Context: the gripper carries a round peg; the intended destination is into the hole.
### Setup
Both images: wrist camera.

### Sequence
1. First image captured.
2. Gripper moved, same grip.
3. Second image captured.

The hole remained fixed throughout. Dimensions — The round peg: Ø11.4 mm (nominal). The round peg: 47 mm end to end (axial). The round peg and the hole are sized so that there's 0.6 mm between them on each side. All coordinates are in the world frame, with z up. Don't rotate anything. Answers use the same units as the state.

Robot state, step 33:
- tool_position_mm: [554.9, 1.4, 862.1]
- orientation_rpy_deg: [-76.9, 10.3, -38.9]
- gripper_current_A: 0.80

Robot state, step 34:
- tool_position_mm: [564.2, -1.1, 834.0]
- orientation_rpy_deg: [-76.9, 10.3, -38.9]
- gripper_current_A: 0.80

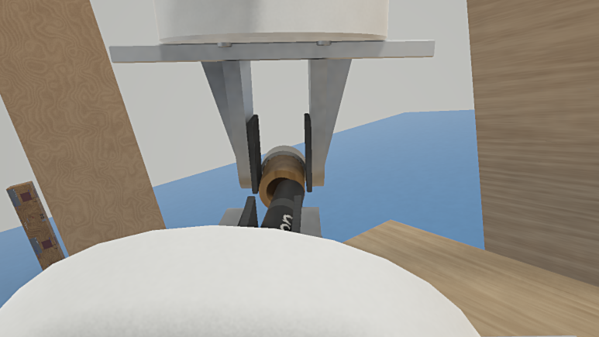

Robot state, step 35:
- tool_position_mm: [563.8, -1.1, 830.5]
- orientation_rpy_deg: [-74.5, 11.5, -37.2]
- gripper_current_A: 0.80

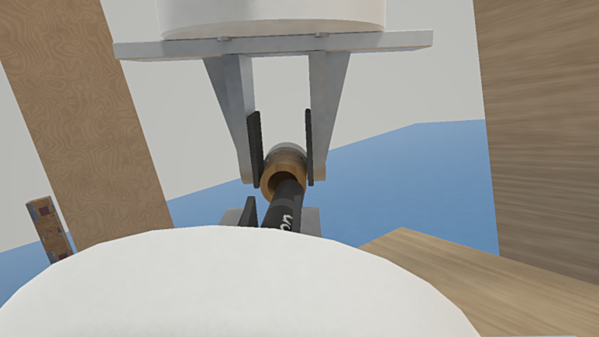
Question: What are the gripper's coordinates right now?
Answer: [563.8, -1.1, 830.5]

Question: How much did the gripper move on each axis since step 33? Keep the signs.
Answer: [8.9, -2.5, -31.6]
